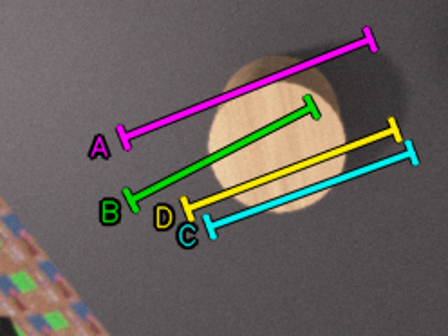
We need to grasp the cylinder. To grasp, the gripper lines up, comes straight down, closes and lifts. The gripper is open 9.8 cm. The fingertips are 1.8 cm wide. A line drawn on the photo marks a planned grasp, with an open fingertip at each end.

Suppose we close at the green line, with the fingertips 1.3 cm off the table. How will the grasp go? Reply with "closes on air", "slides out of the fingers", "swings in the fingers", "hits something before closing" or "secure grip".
hits something before closing
